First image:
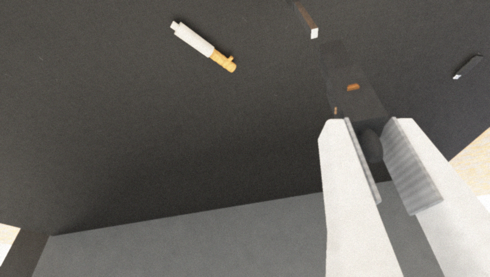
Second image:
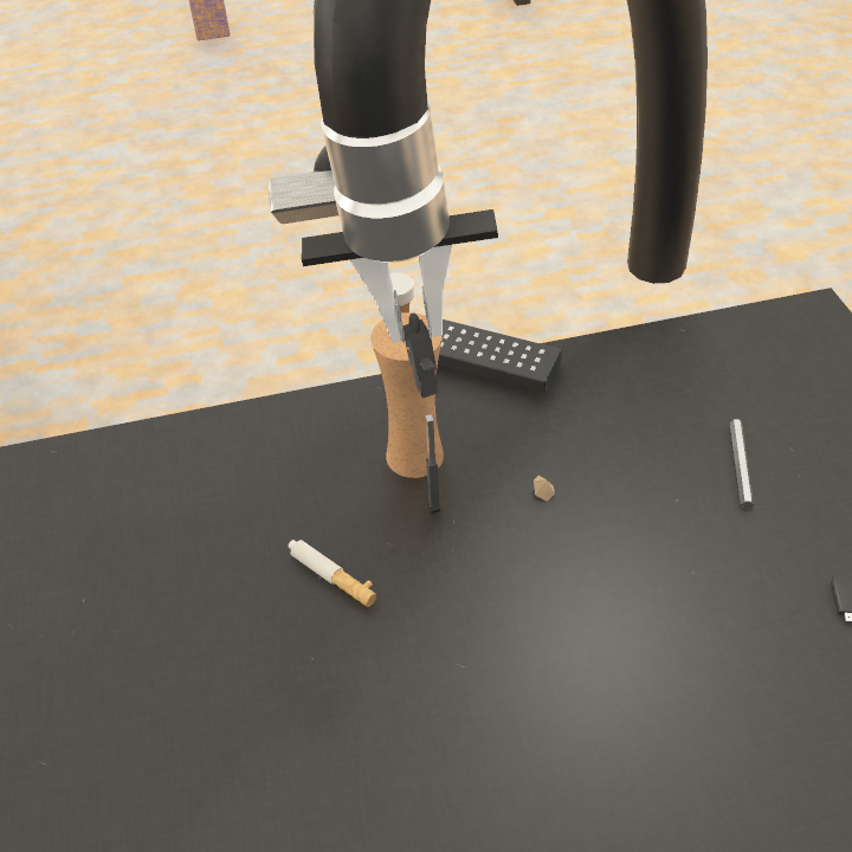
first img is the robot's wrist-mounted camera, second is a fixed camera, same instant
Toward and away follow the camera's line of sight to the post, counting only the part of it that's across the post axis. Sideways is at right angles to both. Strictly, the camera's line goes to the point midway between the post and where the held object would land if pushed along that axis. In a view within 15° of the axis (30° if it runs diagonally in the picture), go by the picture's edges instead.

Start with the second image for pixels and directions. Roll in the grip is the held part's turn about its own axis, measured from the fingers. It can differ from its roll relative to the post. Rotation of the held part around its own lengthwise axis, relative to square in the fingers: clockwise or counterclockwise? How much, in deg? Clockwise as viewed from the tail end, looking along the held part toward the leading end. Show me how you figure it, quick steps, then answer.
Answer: Across its leading end, its midline runs from (419, 392) to (435, 386)
Square in the fingers, that would run from (418, 390) to (436, 388)
So it's rolled about 17° counterclockwise
Final answer: Counterclockwise, 17 degrees
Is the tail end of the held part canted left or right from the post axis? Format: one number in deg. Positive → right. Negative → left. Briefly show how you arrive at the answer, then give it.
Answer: Leading end at (427, 389)
50 mm back along its center line: (417, 335)
If it were straight, that would be at (424, 333)
The difference has a component of 7.2 px left
At about 1.57 px/mm, that's 7.2 / 1.57 = 4.6 mm
Its tail end leans asin(4.6 / 50) = 5° that way, so its leading end points right
Final answer: -5
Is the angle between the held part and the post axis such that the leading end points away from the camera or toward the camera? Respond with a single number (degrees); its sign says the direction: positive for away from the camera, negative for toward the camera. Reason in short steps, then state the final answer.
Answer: If it were straight, the held part would be seen about 46° from end-on
It's seen about 44° from end-on
Its tail end leans 46 - 44 = 2° toward the camera, so its leading end points away from the camera
Final answer: 2
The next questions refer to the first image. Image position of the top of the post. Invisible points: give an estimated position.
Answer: (314, 33)
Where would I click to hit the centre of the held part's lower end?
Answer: (329, 53)
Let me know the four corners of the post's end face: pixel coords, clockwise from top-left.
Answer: (311, 29), (318, 27), (317, 37), (311, 38)
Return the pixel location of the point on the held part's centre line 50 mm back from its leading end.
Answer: (359, 122)
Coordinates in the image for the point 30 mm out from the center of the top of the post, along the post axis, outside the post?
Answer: (331, 59)
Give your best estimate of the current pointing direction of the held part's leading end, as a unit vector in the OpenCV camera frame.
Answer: [-0.01, -0.81, 0.59]
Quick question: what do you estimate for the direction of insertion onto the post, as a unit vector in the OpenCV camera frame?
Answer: [-0.10, -0.78, 0.61]
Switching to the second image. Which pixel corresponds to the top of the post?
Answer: (429, 418)
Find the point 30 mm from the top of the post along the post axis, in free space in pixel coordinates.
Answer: (427, 387)
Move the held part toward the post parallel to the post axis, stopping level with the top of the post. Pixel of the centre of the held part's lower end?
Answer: (428, 416)
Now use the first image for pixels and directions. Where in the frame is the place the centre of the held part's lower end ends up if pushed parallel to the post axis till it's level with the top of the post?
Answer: (314, 30)
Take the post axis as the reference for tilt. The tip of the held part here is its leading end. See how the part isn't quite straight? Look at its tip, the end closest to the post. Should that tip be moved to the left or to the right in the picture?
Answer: Left
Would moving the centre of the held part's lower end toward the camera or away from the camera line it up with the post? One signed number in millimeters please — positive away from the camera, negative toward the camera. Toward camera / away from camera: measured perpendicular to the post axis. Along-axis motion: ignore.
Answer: 1.4
